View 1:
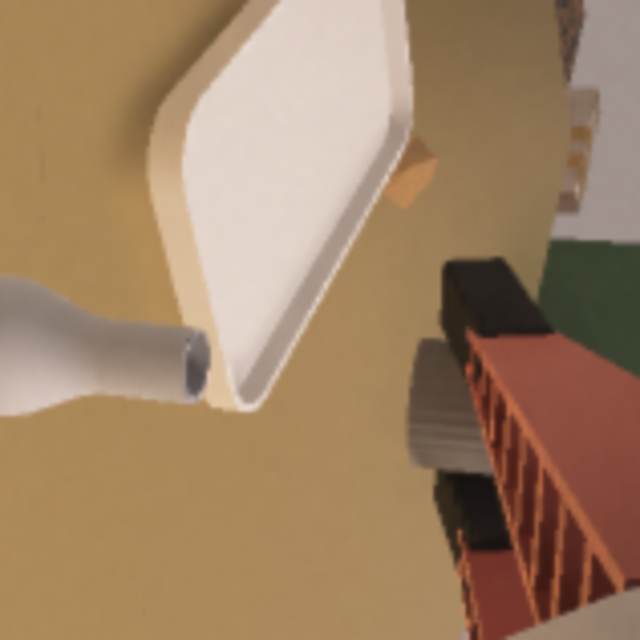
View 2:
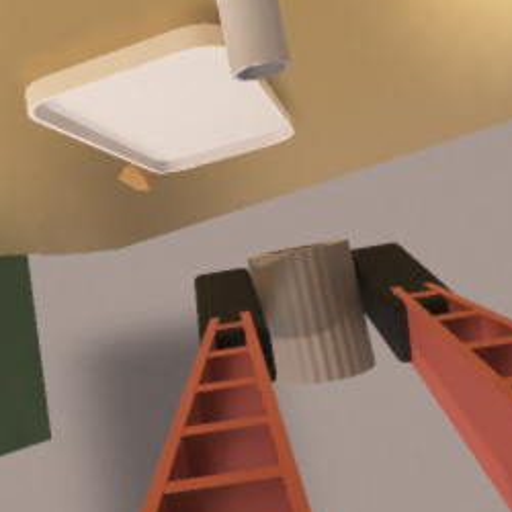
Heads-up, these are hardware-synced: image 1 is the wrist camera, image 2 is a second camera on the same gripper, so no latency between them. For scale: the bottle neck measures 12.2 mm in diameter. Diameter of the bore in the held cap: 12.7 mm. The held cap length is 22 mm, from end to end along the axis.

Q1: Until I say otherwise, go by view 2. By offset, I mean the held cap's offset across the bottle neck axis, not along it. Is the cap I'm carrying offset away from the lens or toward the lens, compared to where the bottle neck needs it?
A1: It's offset toward the lens.
